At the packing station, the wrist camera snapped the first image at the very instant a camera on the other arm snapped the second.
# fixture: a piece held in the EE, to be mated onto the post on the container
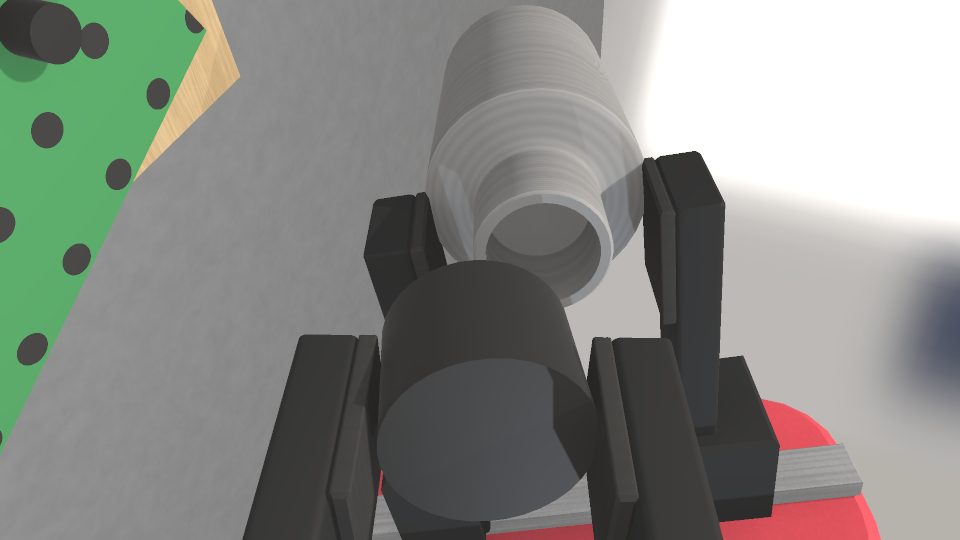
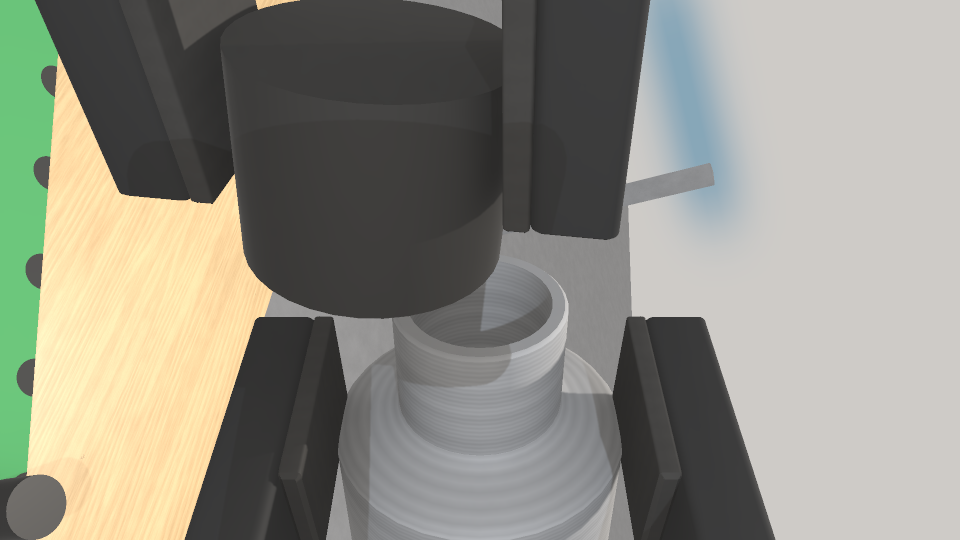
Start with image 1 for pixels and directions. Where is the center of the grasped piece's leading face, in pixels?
(475, 338)

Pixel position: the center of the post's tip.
(543, 254)

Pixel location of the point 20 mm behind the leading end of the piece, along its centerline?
(488, 436)

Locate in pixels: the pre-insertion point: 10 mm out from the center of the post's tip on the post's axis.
(547, 290)

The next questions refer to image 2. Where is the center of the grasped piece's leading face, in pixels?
(374, 239)

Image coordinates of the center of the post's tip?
(479, 300)

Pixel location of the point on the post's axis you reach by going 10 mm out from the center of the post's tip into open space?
(479, 231)

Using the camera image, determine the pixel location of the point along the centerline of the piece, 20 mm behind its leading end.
(377, 59)

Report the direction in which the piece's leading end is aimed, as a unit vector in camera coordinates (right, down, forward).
[-0.09, 0.81, 0.59]

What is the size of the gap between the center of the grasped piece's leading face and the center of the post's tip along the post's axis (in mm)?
12.2 mm

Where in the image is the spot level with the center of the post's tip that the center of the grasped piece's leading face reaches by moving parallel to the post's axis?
(383, 327)

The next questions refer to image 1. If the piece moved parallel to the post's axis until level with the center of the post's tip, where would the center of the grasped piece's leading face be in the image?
(476, 292)

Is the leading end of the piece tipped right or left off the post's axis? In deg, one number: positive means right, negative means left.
-5

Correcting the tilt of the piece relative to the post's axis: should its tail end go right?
no

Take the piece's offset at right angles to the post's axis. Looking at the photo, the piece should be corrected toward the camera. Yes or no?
Yes

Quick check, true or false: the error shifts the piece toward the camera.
False

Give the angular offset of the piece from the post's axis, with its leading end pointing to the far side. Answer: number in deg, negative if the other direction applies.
-1

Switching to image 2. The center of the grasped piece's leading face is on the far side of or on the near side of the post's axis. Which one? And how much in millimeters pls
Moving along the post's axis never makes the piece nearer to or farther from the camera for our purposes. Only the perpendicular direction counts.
near side, 4.3 mm
